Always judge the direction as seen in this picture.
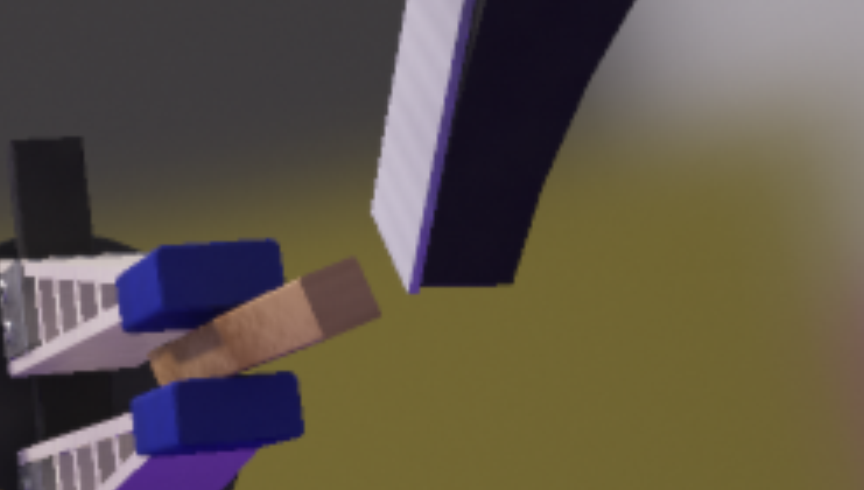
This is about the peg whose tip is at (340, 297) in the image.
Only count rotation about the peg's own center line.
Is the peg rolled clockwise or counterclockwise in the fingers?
counterclockwise
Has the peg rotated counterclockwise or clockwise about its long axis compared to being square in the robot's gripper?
counterclockwise
